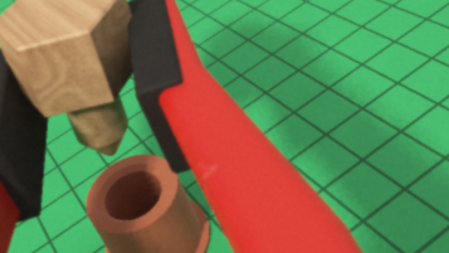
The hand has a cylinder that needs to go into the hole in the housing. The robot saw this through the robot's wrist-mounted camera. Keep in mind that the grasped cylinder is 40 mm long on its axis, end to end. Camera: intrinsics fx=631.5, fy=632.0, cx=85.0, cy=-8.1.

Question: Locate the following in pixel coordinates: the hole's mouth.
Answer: [130, 191]
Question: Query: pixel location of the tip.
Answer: [111, 151]
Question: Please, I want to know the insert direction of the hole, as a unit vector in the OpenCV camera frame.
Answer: [0.39, 0.81, 0.44]
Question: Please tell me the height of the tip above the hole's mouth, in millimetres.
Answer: 15.2 mm
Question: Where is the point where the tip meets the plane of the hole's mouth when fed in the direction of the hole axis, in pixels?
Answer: [134, 196]
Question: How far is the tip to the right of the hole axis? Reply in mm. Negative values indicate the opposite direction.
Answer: 0.3
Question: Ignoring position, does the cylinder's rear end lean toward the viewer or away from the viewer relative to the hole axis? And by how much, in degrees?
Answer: Toward, 2 degrees
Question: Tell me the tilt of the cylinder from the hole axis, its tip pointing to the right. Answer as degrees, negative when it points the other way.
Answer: -6
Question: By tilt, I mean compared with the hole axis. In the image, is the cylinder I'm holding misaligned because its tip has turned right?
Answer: No
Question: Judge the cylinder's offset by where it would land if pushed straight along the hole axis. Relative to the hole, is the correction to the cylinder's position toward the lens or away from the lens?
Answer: Away from the lens
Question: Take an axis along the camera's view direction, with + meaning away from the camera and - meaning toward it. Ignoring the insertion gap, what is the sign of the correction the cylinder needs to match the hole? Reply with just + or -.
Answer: +
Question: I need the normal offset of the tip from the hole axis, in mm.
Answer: 2.0 mm
